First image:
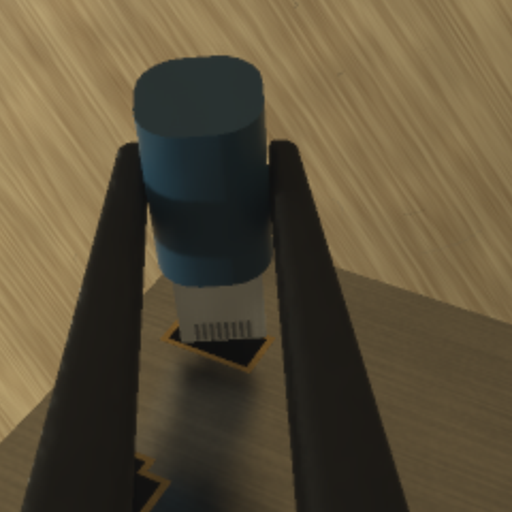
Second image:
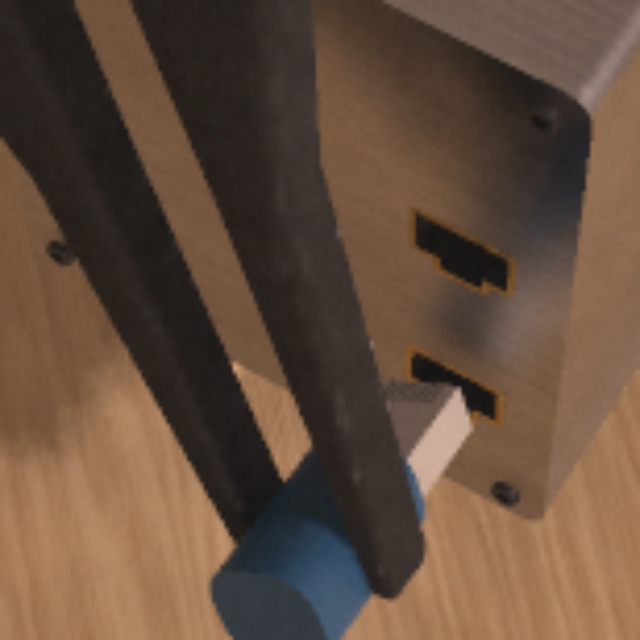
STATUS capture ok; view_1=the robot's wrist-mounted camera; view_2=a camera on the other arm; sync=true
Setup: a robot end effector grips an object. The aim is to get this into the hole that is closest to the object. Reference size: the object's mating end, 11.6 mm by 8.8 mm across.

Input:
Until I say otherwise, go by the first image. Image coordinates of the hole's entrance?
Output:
[217, 338]

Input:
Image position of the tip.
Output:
[223, 322]

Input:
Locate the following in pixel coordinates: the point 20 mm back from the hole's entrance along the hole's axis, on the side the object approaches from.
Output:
[229, 220]

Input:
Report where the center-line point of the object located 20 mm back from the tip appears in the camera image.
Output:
[212, 219]

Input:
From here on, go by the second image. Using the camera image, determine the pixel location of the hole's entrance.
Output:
[454, 385]

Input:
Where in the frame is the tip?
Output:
[426, 401]

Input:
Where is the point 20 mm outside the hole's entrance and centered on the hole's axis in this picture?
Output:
[371, 508]

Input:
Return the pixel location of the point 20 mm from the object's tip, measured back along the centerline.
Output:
[351, 506]

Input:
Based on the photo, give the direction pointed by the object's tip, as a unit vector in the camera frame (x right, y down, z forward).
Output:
[0.46, -0.61, 0.64]

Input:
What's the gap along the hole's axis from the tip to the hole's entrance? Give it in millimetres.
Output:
4.7 mm

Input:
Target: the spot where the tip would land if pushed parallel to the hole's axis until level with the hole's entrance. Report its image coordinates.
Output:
[445, 373]

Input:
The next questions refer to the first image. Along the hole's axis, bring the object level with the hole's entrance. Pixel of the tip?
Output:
[220, 348]

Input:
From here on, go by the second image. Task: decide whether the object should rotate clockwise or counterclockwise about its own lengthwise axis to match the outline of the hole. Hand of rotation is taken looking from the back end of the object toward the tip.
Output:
clockwise

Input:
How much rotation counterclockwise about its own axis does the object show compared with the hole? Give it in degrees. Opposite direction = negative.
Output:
27

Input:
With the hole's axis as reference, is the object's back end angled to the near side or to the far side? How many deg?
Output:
15° to the near side

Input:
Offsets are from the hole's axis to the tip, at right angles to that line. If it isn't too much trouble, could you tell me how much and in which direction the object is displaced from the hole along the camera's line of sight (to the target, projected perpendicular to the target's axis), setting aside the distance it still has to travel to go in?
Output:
1.4 mm toward the camera

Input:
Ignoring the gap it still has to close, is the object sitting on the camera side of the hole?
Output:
Yes

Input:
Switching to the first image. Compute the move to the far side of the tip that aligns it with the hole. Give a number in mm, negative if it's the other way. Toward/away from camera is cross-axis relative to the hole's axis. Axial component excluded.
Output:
2.2

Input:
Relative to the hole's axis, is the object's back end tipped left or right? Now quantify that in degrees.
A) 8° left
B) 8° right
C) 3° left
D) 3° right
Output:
A
